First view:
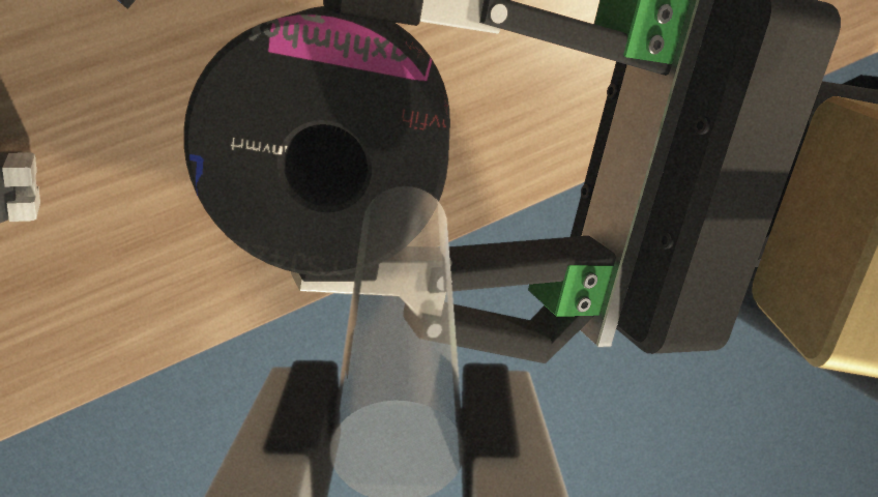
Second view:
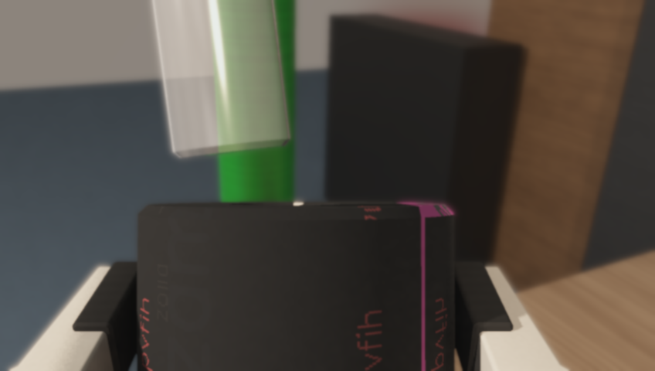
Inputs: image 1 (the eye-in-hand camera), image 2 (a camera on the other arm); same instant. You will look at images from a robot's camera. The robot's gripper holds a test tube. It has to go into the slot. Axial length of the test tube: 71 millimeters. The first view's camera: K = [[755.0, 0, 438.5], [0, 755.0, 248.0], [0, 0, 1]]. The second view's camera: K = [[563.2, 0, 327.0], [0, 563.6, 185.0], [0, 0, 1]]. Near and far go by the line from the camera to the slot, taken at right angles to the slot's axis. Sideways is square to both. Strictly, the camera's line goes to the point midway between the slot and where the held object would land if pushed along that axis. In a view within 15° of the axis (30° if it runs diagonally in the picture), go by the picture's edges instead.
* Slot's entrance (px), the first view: (324, 167)
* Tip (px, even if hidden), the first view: (405, 222)
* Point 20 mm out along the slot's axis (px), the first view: (308, 192)
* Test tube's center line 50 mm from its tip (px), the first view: (400, 359)
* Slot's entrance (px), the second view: (285, 203)
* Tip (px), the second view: (233, 152)
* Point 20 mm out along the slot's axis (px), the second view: (285, 100)
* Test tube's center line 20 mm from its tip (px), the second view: (216, 24)
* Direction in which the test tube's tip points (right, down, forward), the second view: [0.12, 0.99, 0.06]
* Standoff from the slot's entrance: 8.6 mm
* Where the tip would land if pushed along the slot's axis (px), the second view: (233, 206)
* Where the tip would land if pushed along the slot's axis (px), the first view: (407, 210)
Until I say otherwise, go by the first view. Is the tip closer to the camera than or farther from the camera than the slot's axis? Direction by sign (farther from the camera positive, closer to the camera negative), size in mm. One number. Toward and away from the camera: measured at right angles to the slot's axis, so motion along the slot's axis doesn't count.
2.2
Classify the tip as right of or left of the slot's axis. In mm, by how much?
Right, 21.2 mm
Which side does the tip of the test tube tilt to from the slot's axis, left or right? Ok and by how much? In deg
Left, 5 deg
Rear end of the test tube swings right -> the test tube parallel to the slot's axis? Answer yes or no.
No
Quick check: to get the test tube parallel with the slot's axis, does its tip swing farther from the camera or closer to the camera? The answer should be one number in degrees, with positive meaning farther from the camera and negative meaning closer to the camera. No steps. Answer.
6
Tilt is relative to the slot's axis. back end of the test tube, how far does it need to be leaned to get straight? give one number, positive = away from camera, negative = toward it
-6°
